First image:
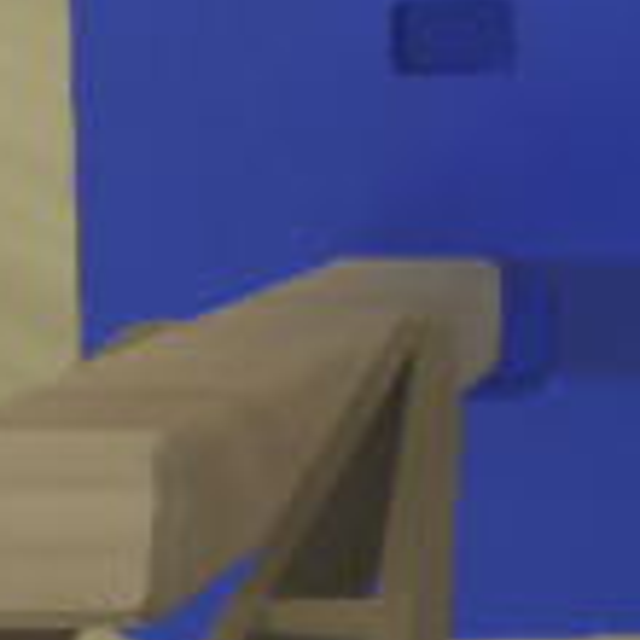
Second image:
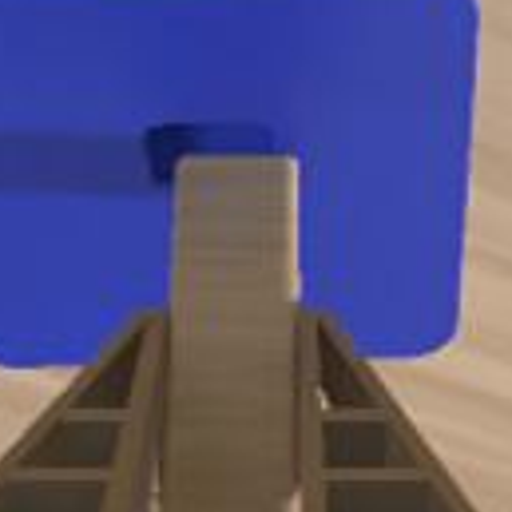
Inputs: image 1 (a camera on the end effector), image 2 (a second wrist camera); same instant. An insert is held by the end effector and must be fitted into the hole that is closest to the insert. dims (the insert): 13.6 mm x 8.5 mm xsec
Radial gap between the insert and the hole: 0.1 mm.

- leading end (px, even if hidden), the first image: (414, 314)
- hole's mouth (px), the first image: (462, 338)
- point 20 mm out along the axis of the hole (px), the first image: (365, 451)
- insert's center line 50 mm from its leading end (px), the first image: (63, 512)
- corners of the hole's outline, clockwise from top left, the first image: (371, 284), (550, 278), (554, 392), (374, 397)
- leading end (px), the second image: (238, 174)
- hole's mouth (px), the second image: (207, 155)
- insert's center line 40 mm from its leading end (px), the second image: (230, 483)
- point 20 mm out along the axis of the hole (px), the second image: (201, 278)
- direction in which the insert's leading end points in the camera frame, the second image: [0.00, -0.80, 0.60]
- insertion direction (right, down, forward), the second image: [-0.01, -0.69, 0.72]
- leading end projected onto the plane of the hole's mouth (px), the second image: (238, 170)
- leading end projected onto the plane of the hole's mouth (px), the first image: (418, 311)
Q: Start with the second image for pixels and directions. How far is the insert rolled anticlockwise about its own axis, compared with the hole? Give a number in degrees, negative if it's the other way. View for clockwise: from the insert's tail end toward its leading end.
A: -2
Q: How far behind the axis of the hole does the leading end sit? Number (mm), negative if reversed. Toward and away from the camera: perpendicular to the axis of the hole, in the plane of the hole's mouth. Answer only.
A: 1.9
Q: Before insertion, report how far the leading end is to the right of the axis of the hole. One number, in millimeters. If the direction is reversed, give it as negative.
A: 3.6
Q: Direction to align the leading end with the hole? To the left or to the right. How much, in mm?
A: left, 3.6 mm
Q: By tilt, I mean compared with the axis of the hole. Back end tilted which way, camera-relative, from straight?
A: Away from the camera.
